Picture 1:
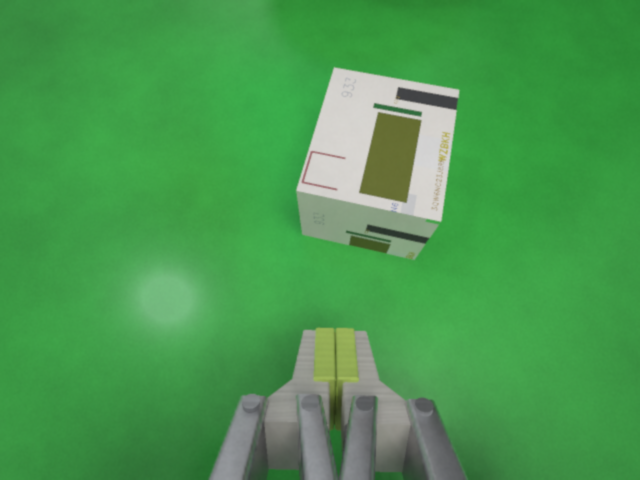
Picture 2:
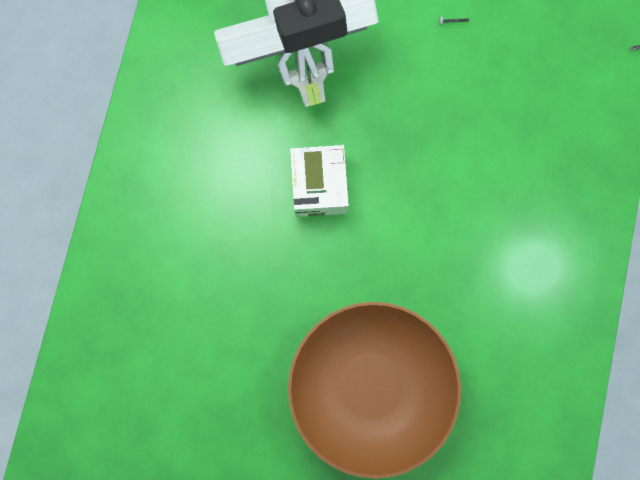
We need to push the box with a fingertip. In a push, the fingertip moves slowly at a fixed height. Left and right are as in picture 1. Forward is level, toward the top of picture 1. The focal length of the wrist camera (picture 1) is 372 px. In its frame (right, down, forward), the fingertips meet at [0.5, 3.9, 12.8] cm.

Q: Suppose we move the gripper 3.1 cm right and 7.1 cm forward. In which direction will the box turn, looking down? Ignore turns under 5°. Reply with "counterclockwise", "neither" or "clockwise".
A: counterclockwise

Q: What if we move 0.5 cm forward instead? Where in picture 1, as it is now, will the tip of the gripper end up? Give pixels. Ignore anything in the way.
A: [334, 337]

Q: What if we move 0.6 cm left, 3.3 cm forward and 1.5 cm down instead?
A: [316, 274]

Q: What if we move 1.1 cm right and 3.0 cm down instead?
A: [359, 359]
